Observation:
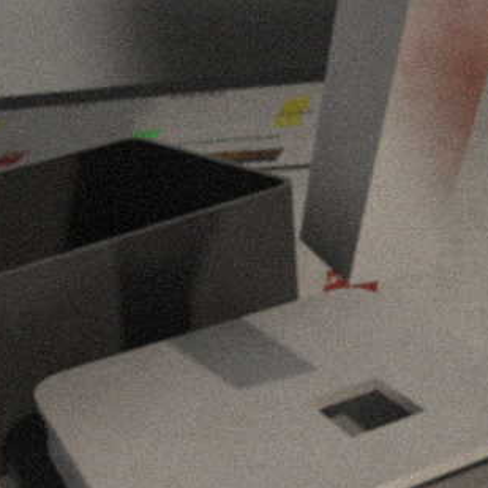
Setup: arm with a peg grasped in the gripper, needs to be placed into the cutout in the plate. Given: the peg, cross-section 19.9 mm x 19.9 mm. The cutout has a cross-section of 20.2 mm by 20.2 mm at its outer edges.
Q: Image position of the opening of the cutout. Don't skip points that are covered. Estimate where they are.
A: (365, 405)
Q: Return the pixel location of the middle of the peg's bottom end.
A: (364, 255)
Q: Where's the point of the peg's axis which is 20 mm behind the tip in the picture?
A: (385, 159)
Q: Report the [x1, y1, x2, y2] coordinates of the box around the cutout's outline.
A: [306, 377, 426, 437]
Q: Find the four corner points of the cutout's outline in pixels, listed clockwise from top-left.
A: (306, 401), (376, 377), (426, 410), (352, 437)
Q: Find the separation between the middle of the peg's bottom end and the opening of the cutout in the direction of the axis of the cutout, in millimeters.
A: 39.1 mm
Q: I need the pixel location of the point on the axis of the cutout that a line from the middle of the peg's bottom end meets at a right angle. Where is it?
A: (362, 246)
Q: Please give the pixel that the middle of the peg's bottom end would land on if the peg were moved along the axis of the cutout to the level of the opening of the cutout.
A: (366, 417)
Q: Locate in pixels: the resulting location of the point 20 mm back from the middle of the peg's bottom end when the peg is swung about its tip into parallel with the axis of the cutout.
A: (362, 155)
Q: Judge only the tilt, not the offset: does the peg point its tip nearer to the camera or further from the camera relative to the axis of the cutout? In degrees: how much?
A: Further, 6°
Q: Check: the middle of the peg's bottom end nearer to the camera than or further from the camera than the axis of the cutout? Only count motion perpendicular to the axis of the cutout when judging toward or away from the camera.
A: Nearer
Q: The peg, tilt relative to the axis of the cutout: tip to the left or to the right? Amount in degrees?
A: Left, 12°
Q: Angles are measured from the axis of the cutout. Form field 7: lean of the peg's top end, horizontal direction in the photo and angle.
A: Right, 12°
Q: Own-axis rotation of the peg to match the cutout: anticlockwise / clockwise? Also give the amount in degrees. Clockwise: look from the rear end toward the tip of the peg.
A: 0°
